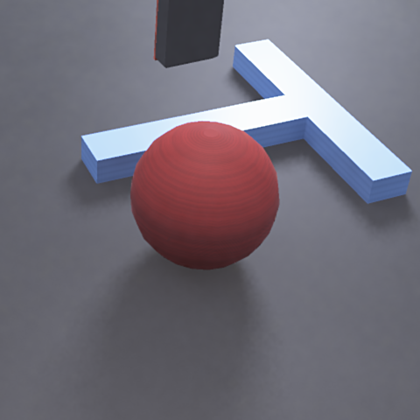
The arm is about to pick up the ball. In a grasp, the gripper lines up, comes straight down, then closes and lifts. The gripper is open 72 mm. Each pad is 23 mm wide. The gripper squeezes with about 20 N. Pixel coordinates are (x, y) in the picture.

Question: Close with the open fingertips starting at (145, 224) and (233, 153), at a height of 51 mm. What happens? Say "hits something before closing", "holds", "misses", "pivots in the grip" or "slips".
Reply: hits something before closing
